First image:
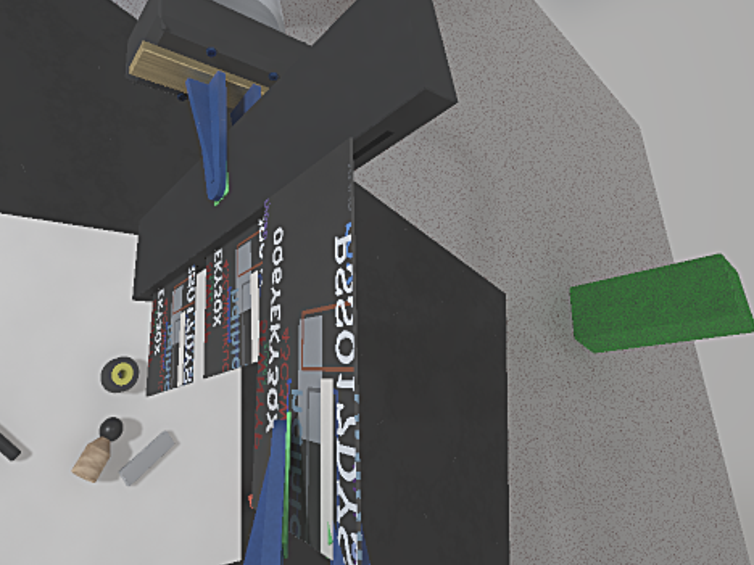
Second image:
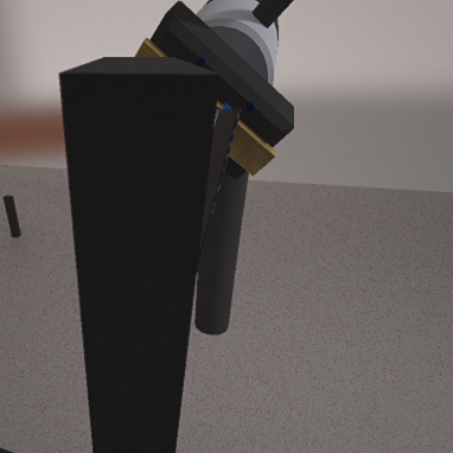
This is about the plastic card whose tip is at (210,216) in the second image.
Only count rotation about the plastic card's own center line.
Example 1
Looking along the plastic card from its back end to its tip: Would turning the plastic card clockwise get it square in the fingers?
no

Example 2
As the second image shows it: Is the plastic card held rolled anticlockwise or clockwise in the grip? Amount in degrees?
anticlockwise, 26.3 deg
